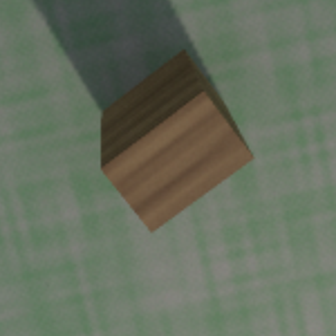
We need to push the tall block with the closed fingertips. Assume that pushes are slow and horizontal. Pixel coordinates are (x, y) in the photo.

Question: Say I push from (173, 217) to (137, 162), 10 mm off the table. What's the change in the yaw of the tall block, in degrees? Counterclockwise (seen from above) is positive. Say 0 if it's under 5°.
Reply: -13
